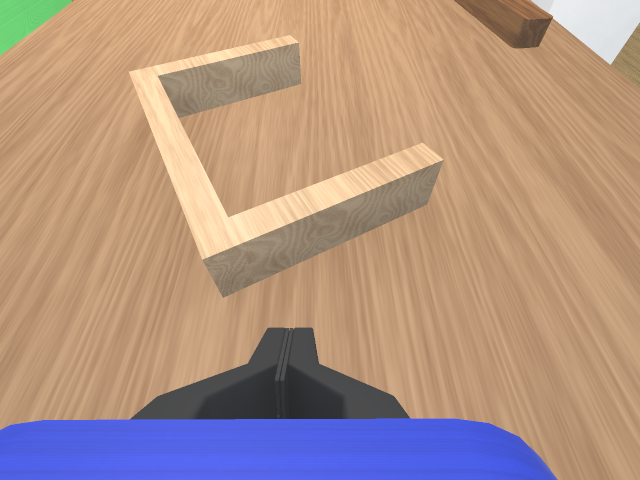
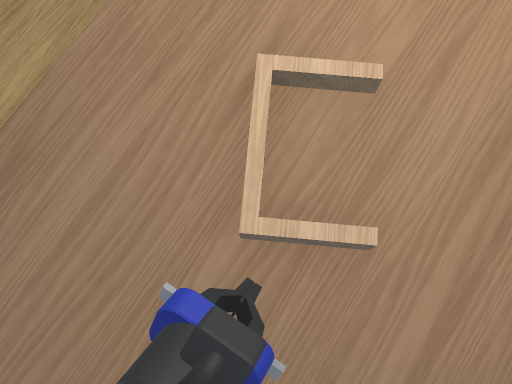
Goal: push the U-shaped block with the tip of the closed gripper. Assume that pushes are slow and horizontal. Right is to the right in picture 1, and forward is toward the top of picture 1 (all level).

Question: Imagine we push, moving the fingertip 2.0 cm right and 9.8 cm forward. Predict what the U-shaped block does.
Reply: It slides, and turns counterclockwise by about 20° (seen from above).

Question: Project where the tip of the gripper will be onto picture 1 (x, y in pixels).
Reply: (341, 159)

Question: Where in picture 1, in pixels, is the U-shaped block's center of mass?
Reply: (235, 141)
